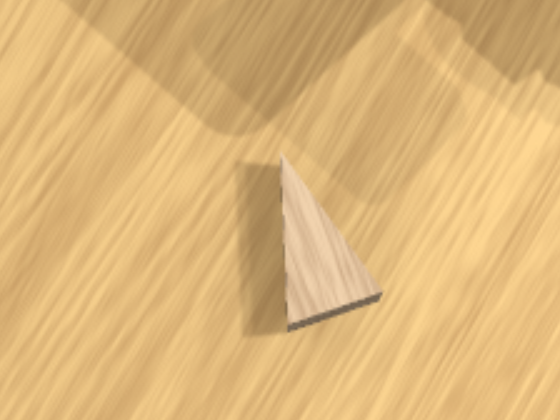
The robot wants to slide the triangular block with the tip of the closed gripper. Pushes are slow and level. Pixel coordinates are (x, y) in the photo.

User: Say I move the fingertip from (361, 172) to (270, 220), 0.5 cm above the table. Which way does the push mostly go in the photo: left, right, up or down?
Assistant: left

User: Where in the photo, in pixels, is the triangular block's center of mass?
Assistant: (316, 260)

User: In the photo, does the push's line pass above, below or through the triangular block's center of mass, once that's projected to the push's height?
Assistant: Above it

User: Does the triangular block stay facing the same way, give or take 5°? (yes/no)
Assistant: no
